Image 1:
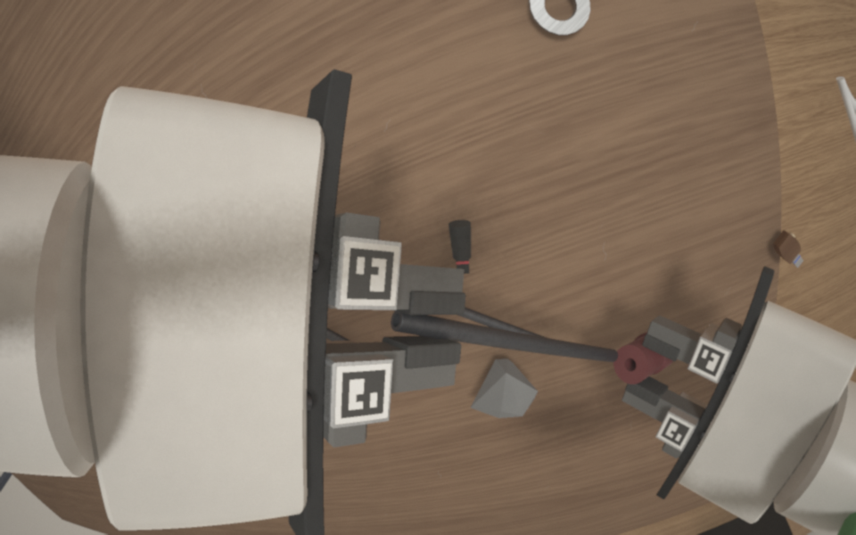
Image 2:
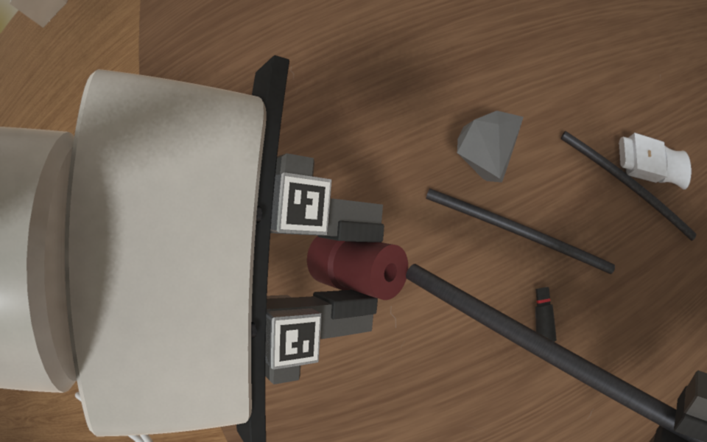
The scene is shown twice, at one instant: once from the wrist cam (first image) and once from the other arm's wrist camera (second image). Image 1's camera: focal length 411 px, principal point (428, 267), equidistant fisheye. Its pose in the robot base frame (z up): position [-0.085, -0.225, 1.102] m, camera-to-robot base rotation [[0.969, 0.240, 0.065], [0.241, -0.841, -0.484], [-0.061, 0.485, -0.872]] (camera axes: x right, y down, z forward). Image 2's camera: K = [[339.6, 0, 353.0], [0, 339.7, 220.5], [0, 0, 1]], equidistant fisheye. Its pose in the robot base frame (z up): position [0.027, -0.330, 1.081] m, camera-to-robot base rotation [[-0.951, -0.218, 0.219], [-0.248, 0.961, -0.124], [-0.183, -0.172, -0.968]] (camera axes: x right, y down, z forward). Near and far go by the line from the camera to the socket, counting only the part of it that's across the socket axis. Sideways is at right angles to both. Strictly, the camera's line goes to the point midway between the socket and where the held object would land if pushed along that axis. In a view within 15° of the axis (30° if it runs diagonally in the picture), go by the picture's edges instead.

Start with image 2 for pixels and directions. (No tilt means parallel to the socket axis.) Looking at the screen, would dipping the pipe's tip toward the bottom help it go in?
Yes
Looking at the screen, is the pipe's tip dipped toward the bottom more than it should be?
No
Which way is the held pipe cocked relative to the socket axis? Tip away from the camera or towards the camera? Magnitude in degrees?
9 degrees towards
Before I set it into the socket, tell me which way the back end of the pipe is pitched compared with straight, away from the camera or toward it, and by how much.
Away from the camera by 9°
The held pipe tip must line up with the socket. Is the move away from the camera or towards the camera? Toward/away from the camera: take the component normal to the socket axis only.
Towards
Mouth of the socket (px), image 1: (630, 364)
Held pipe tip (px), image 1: (612, 355)
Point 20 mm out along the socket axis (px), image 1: (610, 376)
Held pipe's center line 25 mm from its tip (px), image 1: (587, 352)
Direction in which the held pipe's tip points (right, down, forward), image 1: [0.80, 0.23, 0.56]
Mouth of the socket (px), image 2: (390, 272)
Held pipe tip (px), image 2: (411, 271)
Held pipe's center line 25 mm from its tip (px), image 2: (465, 303)
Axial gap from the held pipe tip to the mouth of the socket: 1.2 mm
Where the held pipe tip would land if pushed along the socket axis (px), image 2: (409, 270)
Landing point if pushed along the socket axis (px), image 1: (613, 355)
